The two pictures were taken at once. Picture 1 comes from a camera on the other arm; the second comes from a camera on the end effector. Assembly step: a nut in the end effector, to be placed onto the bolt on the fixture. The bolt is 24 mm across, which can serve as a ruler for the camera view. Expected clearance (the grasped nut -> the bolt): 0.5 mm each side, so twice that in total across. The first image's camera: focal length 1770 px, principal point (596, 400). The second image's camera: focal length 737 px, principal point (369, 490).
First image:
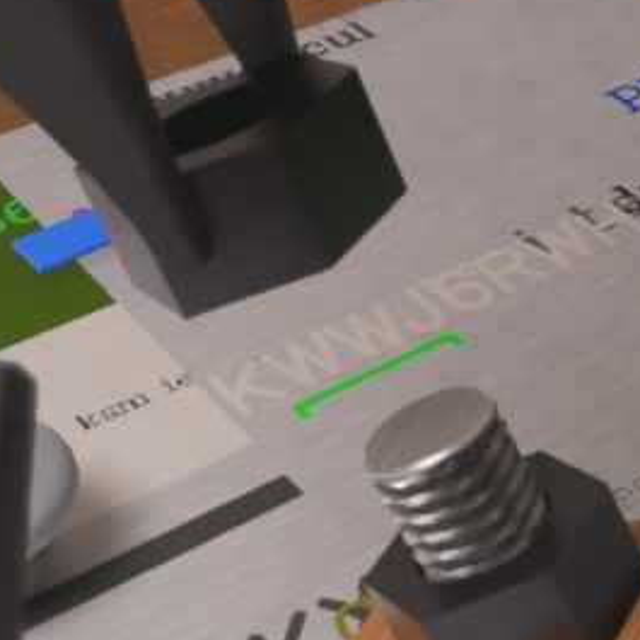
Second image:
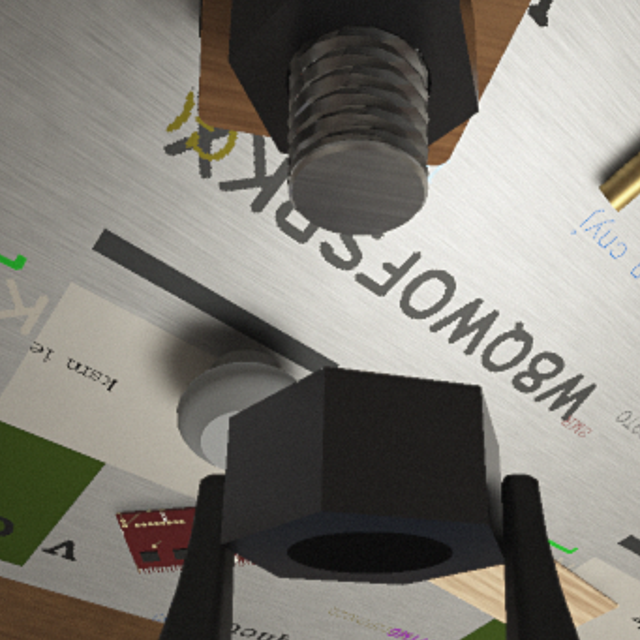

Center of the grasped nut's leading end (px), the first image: (270, 240)
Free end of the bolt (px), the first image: (425, 426)
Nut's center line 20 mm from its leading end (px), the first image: (214, 121)
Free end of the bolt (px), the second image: (358, 196)
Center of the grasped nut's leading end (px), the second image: (370, 430)
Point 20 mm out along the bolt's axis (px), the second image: (357, 305)
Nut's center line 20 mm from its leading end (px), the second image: (369, 552)
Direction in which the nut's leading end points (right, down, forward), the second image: [0.00, -0.94, 0.33]
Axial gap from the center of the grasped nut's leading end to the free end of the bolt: 38.3 mm
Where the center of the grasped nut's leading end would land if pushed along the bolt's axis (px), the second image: (370, 222)
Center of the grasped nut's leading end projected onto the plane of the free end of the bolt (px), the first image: (384, 443)

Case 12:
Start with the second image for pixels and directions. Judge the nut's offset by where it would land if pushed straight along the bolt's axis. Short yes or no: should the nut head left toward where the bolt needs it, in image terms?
Yes

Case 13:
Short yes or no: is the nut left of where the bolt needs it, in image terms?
No

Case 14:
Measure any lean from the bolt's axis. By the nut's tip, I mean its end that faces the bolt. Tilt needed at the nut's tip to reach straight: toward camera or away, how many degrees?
Toward, 4°

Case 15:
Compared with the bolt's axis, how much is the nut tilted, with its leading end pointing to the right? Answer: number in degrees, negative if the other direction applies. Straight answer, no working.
0

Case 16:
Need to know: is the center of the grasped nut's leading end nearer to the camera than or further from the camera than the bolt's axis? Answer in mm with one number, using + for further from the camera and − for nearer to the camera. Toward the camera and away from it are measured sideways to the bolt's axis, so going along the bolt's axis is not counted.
7.0

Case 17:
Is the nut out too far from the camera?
Yes
